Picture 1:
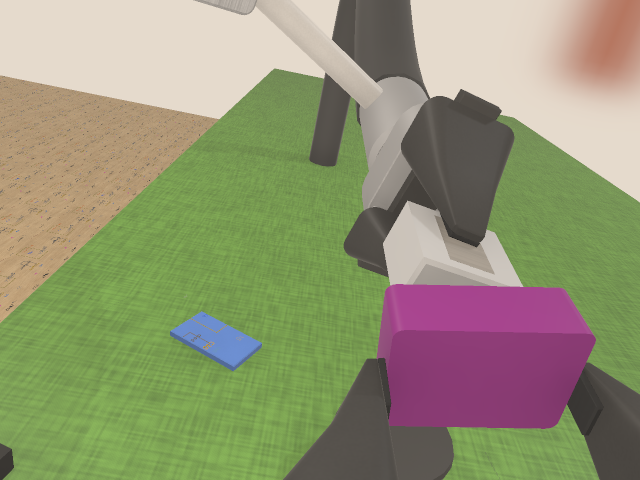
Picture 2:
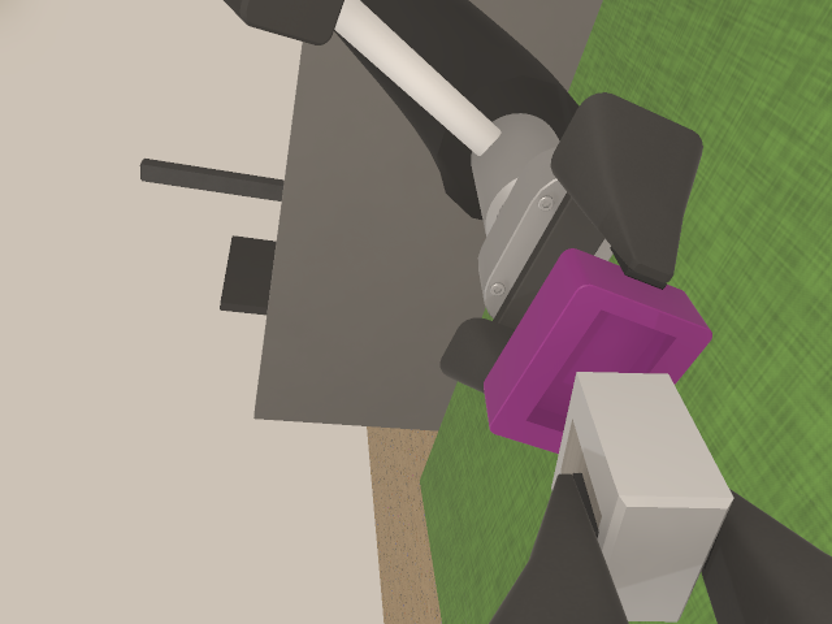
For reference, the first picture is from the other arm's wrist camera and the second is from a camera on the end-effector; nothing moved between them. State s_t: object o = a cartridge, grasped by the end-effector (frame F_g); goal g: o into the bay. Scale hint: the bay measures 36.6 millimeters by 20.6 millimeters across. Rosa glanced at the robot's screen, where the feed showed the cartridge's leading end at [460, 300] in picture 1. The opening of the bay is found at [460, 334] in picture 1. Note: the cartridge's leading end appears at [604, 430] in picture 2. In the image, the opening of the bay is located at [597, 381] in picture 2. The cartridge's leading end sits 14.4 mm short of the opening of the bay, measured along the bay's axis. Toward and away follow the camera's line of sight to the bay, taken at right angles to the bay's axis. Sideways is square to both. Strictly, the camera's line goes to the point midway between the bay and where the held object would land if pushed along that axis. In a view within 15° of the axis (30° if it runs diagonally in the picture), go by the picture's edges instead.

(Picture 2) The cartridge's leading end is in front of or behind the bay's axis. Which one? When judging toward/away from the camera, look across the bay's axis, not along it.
behind
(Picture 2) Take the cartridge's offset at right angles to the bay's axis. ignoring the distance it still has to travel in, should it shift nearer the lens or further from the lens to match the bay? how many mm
nearer the lens, 2.0 mm
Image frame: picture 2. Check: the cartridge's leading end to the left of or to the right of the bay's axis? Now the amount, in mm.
left, 2.4 mm
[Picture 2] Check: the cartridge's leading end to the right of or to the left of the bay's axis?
left
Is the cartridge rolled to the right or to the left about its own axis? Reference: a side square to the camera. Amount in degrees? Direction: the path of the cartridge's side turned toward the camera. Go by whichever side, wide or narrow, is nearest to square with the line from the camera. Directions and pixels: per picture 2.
right, 25°
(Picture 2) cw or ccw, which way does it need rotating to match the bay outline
cw
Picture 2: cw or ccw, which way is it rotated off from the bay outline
ccw
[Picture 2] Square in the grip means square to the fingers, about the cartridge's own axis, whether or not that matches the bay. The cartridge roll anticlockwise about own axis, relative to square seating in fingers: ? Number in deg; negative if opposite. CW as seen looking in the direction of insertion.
-2
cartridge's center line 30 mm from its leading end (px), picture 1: [440, 245]
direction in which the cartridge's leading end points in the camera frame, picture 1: [0.00, 0.56, -0.83]
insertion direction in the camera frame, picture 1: [0.00, 0.56, -0.83]
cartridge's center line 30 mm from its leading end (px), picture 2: [643, 540]
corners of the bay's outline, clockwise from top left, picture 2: [601, 309], [676, 337], [595, 442], [525, 420]
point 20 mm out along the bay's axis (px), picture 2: [619, 438]
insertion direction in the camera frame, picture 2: [0.00, -0.55, 0.84]
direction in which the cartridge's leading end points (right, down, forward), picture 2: [0.00, -0.55, 0.84]
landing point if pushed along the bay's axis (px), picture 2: [590, 389]
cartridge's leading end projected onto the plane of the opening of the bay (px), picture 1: [471, 333]
